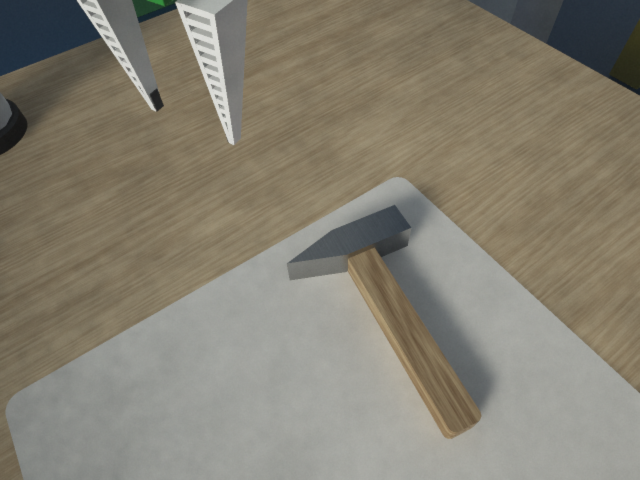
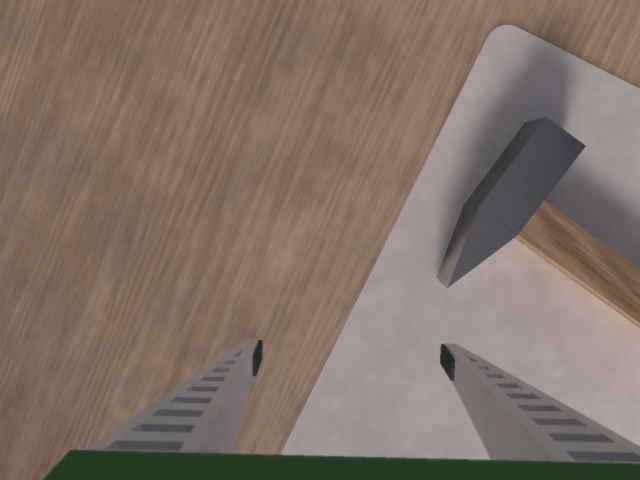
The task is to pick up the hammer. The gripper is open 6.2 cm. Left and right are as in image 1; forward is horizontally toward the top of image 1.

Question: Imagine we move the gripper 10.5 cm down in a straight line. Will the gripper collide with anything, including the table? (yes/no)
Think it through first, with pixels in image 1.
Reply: Path of the gripper's tip: (194, 123) to (226, 217)
Height above the table: 15.0 cm to 4.5 cm
Nothing is in the way.
Answer: no
